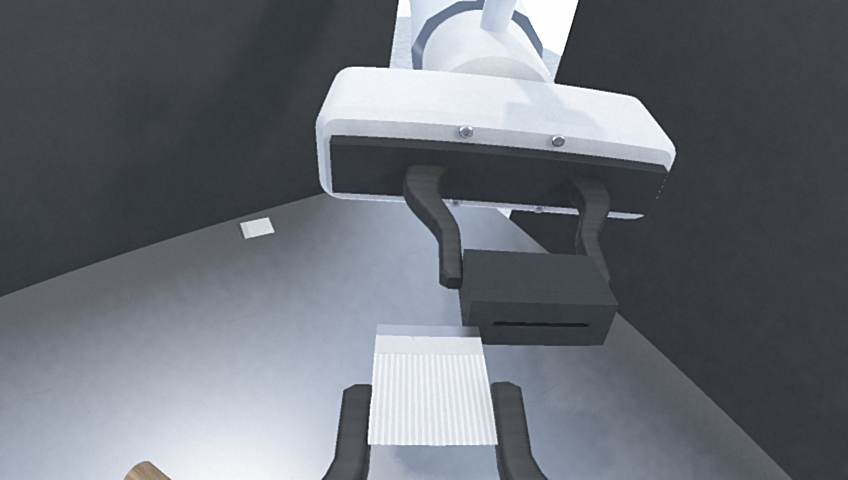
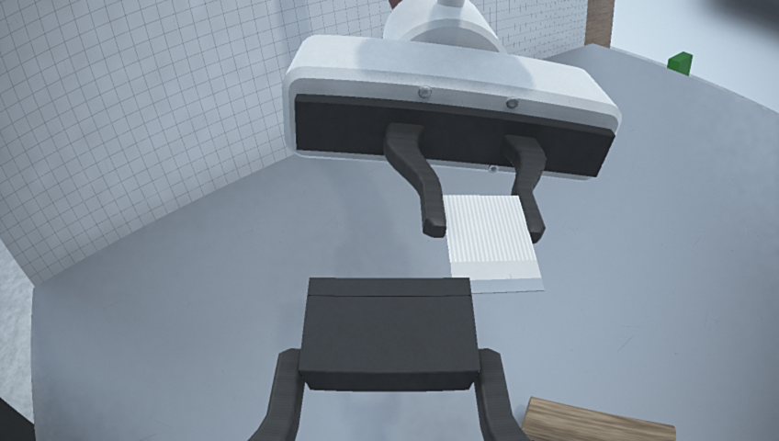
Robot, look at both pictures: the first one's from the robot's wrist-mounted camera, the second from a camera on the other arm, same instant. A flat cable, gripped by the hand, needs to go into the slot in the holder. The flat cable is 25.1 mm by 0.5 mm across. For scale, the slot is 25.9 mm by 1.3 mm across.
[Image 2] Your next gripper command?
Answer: Move the flat cable 28.6 mm to the left and 5.9 mm toward the viewer. Then guide it straight in.

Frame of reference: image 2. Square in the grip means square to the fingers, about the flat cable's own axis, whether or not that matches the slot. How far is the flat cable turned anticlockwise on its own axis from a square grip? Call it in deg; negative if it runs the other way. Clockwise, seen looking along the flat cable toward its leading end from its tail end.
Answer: -4
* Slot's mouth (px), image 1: (542,325)
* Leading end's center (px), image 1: (428,326)
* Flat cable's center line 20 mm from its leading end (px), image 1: (431,387)
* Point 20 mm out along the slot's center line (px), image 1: (561,383)
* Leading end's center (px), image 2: (500,292)
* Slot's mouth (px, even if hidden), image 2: (389,293)
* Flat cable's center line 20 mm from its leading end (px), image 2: (488,233)
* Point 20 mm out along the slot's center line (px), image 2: (389,231)
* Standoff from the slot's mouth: 0.4 mm
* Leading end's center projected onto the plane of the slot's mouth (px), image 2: (500,293)
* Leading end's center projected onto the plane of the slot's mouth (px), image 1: (428,325)

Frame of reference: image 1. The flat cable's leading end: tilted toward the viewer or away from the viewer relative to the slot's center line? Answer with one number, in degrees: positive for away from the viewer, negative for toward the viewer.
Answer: 0

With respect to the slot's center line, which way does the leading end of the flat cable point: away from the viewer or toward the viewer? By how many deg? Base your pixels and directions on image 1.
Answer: 0°

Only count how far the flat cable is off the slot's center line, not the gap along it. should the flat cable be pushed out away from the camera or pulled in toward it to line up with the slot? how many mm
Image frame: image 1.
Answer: pushed out away from the camera, 7.0 mm

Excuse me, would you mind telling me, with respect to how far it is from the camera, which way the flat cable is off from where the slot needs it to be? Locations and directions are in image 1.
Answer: Too near the camera
